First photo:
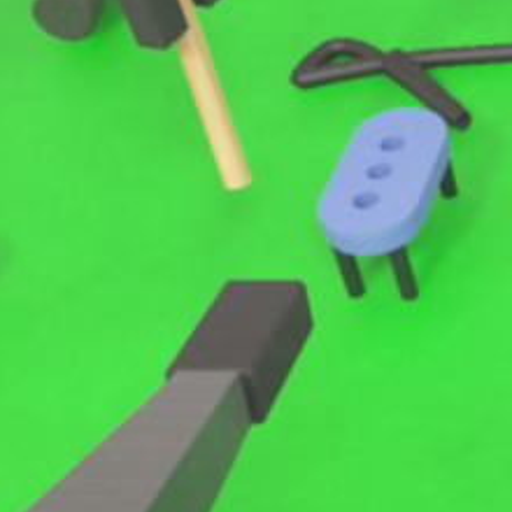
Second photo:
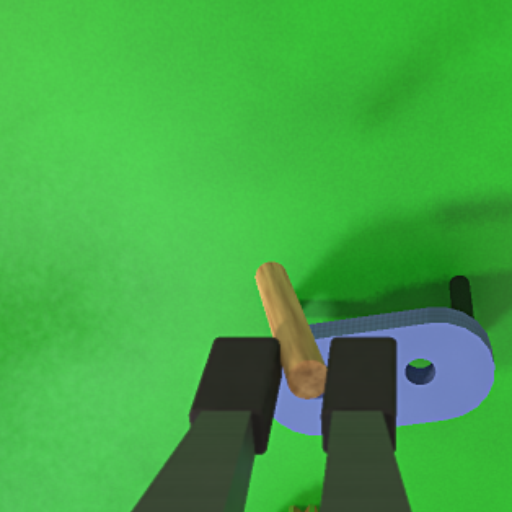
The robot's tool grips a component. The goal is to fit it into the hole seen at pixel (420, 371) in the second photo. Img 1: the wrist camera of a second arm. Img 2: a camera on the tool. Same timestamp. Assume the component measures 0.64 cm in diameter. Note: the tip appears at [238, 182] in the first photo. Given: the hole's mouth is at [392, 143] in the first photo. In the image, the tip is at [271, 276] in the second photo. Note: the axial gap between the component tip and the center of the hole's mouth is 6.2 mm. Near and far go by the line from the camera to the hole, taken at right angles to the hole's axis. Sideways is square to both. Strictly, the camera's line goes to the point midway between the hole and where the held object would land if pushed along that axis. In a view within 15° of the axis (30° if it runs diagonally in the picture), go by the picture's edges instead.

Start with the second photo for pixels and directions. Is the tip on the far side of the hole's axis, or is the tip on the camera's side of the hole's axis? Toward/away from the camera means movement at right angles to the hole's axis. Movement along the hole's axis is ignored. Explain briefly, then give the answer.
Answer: The second photo: tip at [271, 276], hole at [420, 371]
The first photo: tip at [238, 182], hole at [392, 143]
Let g be the gap along the axis, d the offset away from the second photo's camera, and s the offset to the right in the second photo
s ≈ -33.4 mm
In the second photo it looks -20.0 mm out along the axis: 0.54 g + 0.83 d + 0.13 s = -20.0
In the first photo it looks -0.7 mm out along the axis: 0.81 g - 0.39 d + 0.44 s = -0.7
Solving: g = 6.2 mm, d = -22.9 mm
Final answer: Camera's side
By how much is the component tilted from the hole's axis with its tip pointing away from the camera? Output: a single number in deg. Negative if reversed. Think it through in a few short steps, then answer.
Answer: Tip at [271, 276]
50 mm back along its center line: [305, 370]
If it were straight, that would be at [231, 420]
The difference has a component of 49.5 px towards the camera
At about 5.34 px/mm, that's 49.5 / 5.34 = 9.3 mm
Its rear end leans asin(9.3 / 50) = 11° that way, so its tip points away from the camera
Final answer: 11
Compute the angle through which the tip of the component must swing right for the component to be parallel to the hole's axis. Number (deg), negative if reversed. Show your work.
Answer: Tip at [271, 276]
50 mm back along its center line: [305, 370]
If it were straight, that would be at [231, 420]
The difference has a component of 69.6 px right
At about 6.49 px/mm, that's 69.6 / 6.49 = 10.7 mm
Its rear end leans asin(10.7 / 50) = 12° that way, so its tip points left
Final answer: 12
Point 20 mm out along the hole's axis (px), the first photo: [375, 83]
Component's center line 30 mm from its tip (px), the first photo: [200, 71]
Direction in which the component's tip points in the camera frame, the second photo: [-0.23, -0.33, 0.91]
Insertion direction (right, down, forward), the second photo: [0.00, -0.49, 0.87]
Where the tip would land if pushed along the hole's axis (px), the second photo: [275, 263]
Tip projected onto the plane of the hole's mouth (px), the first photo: [246, 201]
